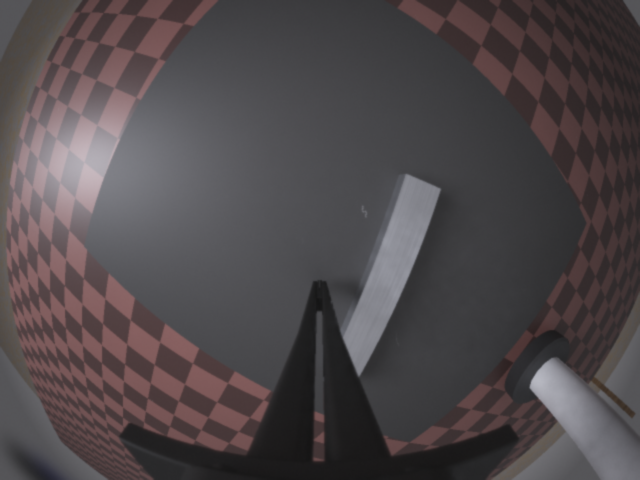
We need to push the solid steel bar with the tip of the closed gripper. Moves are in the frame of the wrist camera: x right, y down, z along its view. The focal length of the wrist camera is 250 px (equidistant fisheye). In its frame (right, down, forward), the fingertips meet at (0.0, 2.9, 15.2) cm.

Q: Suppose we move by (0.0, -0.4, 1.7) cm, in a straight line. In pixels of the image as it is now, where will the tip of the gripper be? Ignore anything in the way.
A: (319, 276)

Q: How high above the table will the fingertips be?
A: -1.1 cm

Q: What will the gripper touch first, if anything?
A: The table

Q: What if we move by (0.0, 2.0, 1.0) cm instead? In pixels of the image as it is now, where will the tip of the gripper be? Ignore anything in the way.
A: (319, 313)

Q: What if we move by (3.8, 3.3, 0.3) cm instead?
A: (377, 333)

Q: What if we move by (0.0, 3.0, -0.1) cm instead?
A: (319, 332)
